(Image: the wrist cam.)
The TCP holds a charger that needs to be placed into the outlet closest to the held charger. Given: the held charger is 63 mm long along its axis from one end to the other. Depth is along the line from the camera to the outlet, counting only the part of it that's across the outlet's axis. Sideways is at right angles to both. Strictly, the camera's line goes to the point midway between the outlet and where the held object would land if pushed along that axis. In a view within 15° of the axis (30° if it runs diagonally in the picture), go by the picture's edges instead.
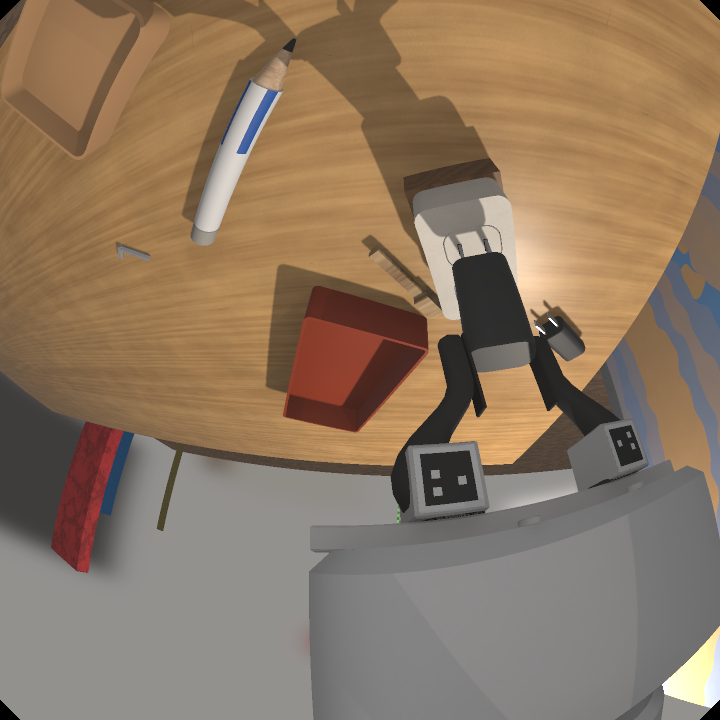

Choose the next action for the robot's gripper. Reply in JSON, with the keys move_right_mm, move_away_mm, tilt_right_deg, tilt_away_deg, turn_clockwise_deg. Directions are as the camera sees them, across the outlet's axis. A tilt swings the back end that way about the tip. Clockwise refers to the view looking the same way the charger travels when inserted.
{"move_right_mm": -0.1, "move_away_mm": 0.2, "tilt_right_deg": 0, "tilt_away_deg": 0, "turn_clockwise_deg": 0}
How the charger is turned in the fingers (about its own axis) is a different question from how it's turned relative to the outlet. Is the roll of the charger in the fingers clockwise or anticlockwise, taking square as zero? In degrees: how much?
Anticlockwise, 24.5 degrees
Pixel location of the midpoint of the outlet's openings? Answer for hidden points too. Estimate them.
(473, 247)
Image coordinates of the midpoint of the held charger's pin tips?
(473, 247)
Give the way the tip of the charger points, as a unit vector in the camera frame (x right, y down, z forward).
[0.09, -0.82, 0.56]
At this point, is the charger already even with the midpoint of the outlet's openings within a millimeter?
Yes
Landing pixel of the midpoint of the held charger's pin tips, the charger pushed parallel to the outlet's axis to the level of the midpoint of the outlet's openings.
(473, 246)
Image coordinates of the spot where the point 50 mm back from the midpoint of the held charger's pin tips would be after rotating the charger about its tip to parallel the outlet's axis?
(495, 327)
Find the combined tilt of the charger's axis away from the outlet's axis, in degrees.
0.2 degrees
